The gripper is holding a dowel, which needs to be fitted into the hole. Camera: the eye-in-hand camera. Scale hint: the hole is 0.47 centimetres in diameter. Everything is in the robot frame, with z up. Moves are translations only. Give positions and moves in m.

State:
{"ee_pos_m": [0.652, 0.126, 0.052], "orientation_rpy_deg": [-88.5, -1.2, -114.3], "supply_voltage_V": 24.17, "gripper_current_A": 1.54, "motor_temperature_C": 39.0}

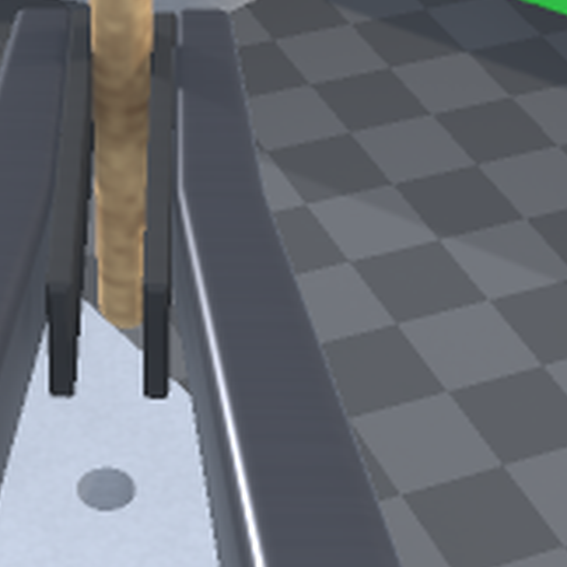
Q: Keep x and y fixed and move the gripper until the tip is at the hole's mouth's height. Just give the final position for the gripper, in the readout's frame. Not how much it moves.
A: [0.652, 0.126, 0.037]
